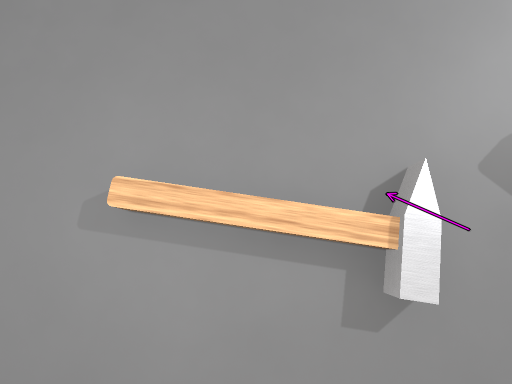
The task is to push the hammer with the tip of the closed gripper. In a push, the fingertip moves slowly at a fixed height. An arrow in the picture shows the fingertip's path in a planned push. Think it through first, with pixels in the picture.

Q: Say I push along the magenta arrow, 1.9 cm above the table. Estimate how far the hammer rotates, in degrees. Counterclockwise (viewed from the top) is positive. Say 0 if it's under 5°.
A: Center of mass: [391, 237]
Path: [469, 229] to [387, 193]
Looking along the push, its line passes 2.6 cm right of the center of mass.
Pushing on the right turns it counterclockwise.
Answer: 35
